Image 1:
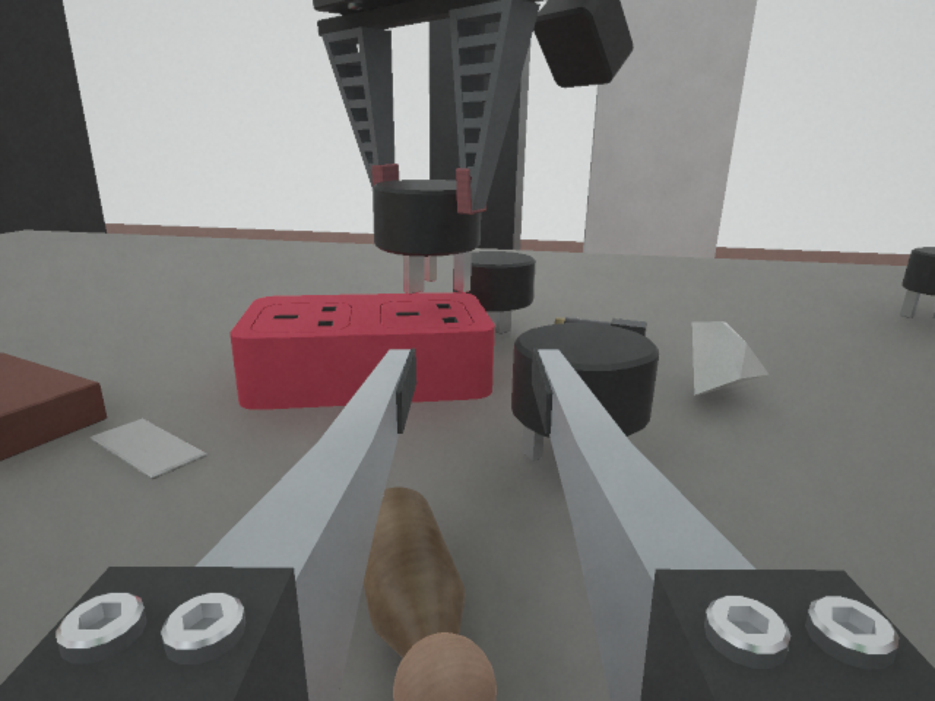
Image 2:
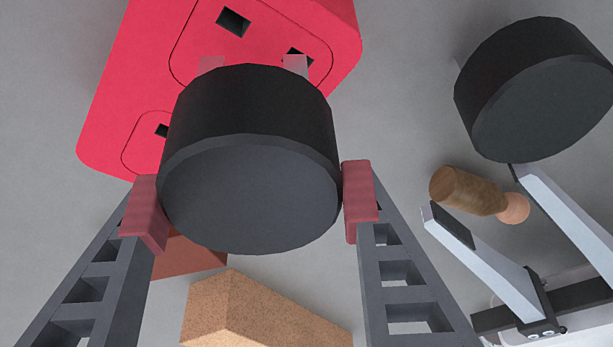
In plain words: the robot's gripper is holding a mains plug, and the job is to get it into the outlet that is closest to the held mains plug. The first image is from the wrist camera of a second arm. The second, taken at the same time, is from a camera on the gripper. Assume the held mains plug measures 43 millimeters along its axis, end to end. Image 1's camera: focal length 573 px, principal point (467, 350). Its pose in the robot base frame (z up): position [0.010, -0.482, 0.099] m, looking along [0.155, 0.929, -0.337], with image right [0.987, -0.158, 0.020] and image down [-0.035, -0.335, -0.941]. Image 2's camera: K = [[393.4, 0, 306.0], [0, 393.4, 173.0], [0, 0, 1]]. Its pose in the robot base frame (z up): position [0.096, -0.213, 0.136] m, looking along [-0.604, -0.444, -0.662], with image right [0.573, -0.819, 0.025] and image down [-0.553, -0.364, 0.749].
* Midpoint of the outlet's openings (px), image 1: (425, 313)
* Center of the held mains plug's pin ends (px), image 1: (427, 289)
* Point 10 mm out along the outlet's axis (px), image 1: (424, 291)
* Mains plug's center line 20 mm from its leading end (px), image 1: (427, 242)
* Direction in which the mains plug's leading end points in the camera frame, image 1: [-0.03, 0.93, 0.38]
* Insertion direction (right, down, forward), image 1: [-0.02, 0.94, 0.34]
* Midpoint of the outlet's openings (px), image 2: (251, 65)
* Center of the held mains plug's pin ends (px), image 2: (257, 88)
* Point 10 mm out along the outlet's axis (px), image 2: (248, 84)
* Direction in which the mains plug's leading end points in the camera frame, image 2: [-0.06, -0.76, 0.64]
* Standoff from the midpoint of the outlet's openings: 11.4 mm
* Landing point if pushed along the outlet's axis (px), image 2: (259, 66)
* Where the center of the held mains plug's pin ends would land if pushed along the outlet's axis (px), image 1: (428, 314)

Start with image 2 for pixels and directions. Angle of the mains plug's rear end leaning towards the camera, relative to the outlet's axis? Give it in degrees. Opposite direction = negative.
-1

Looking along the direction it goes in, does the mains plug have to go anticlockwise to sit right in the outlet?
No

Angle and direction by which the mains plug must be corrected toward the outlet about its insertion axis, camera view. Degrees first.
34° clockwise

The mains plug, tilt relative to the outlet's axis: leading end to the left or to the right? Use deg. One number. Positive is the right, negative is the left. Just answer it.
-2

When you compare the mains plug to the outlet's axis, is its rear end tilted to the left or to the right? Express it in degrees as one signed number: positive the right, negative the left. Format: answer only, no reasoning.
2

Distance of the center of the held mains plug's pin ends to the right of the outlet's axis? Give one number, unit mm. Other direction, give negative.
2.5

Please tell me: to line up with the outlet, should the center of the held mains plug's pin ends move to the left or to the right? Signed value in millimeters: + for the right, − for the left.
-2.5

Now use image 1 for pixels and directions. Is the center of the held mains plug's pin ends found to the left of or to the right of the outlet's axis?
Right
